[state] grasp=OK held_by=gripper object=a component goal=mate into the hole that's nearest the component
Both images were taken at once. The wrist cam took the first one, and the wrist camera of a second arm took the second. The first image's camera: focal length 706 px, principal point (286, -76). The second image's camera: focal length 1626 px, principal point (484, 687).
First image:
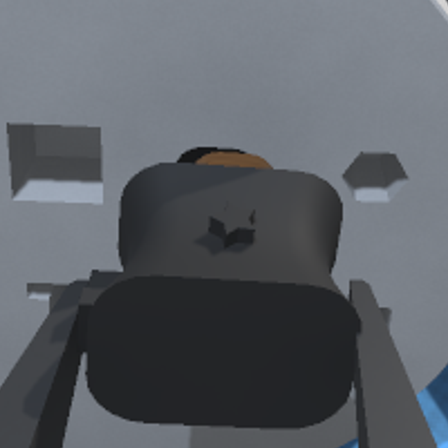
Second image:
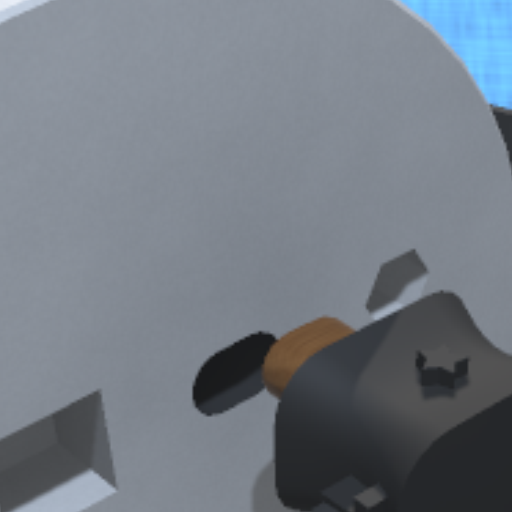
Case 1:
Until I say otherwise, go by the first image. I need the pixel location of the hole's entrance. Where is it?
(216, 170)
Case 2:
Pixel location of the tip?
(233, 174)
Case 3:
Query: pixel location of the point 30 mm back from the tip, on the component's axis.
(226, 306)
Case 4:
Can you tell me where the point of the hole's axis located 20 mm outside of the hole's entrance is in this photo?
(206, 242)
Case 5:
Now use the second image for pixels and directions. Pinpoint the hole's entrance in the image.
(237, 373)
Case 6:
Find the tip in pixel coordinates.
(301, 354)
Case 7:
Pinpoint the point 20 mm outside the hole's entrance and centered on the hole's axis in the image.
(325, 437)
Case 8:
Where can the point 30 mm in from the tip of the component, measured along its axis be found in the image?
(450, 451)
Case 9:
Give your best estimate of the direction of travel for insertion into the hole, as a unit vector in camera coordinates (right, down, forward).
[-0.71, -0.55, 0.45]
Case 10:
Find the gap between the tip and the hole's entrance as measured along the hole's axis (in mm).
10.7 mm
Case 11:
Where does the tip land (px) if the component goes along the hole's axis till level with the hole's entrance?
(254, 321)
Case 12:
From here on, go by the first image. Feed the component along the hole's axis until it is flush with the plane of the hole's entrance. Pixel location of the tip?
(236, 140)
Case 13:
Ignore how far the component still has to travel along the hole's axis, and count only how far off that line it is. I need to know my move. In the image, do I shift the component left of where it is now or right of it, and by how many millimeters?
Left of it, 3.4 mm
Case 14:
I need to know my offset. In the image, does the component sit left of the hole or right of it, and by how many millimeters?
Right of it, 3.4 mm
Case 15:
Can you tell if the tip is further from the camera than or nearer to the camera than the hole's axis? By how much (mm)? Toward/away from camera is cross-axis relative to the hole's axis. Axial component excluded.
nearer, 7.8 mm
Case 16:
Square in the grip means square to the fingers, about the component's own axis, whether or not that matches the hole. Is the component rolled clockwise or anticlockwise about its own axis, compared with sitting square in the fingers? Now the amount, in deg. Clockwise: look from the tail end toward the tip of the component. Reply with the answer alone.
clockwise, 6 degrees
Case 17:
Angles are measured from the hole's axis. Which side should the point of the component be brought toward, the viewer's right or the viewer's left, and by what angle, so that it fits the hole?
The viewer's right, 2°
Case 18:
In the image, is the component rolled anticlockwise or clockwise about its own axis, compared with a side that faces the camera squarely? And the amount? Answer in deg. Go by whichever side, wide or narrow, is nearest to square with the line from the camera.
clockwise, 2 degrees
